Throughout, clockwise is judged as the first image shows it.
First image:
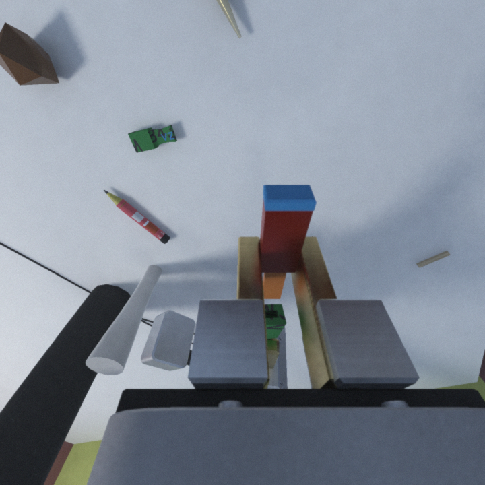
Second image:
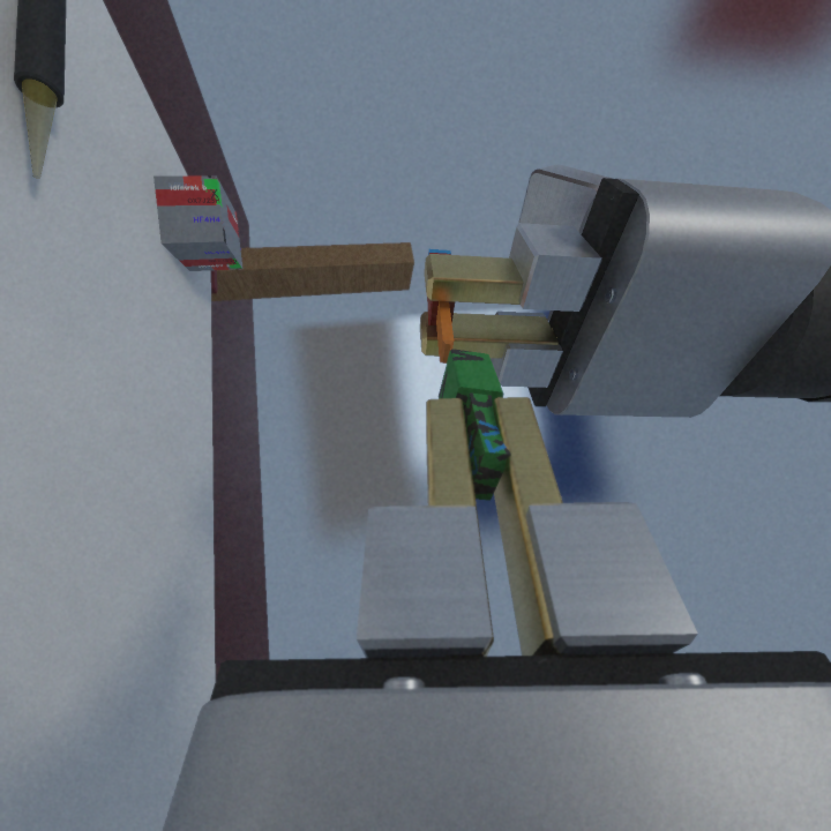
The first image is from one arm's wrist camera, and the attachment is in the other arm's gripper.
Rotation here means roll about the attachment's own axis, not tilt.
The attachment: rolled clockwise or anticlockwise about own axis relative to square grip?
anticlockwise

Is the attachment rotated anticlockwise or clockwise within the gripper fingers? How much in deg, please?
11° anticlockwise
